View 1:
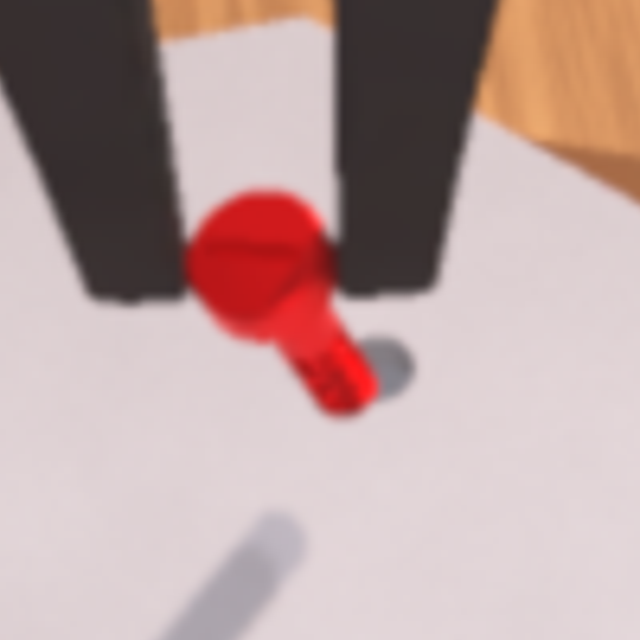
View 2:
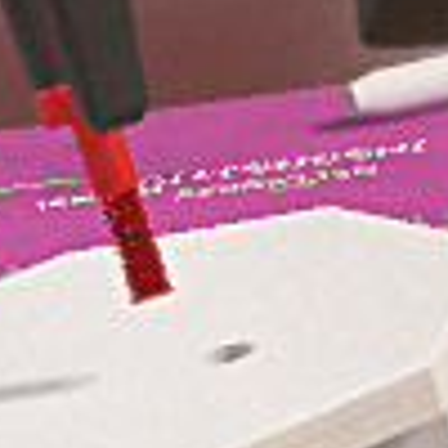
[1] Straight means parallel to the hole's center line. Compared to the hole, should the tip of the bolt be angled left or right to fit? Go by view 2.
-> Left.
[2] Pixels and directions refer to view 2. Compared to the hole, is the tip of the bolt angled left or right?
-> Right.
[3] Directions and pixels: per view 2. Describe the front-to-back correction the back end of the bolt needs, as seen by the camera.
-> Leaning toward the camera
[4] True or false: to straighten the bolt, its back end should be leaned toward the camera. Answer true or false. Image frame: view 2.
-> true
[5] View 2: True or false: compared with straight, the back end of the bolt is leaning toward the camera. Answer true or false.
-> false
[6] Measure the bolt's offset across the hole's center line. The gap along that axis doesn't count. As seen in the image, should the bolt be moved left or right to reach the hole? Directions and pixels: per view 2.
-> Right
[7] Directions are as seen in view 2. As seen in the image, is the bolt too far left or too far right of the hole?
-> Too far left
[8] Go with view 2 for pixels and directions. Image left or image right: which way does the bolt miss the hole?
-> Image left
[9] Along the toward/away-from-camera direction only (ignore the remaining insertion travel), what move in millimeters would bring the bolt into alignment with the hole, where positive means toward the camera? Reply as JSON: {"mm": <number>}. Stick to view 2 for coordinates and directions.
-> {"mm": 0.8}
